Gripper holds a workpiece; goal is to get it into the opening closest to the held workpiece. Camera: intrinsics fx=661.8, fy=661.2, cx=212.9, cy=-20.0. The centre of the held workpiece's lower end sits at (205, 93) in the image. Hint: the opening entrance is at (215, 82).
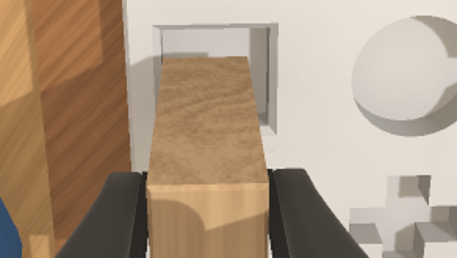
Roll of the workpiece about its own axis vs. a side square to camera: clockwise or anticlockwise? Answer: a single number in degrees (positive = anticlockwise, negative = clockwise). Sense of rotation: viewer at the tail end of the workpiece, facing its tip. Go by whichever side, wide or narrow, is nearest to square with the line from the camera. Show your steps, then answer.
Across its tip, its midline runs from (167, 94) to (244, 93)
Square to the camera, that would run from (167, 94) to (244, 93)
So it's rolled about 0°
Final answer: 0

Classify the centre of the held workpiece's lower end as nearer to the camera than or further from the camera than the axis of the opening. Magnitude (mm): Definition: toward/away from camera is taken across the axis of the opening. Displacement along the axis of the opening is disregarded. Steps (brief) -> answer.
Tip at (205, 93), opening at (215, 82)
Gap along the axis ≈ 4.7 mm
Pushed straight in, it lands at (205, 85)
Its miss has a component of 3.4 px further from the camera
Scale that way ≈ 3.5 px/mm
Offset = 3.4 / 3.5 = 1.0 mm
Final answer: 1.0 mm further

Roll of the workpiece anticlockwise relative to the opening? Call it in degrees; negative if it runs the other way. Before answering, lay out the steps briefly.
Across its tip, its midline runs from (167, 94) to (244, 93)
Matched to the opening, that would run from (167, 94) to (244, 93)
So it's rolled about 0°
Final answer: 0

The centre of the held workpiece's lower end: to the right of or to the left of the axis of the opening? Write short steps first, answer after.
Tip at (205, 93), opening at (215, 82)
Gap along the axis ≈ 4.7 mm
Pushed straight in, it lands at (205, 85)
Its miss has a component of 10.1 px to the left
Scale that way ≈ 3.83 px/mm
Offset = 10.1 / 3.83 = 2.6 mm
Final answer: left

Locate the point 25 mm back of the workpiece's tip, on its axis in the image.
(206, 145)

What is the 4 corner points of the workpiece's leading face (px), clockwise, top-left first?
(166, 59), (244, 57), (244, 127), (169, 128)

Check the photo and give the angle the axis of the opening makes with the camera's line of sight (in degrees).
25

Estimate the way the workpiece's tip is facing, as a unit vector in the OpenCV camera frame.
[-0.02, -0.29, 0.96]
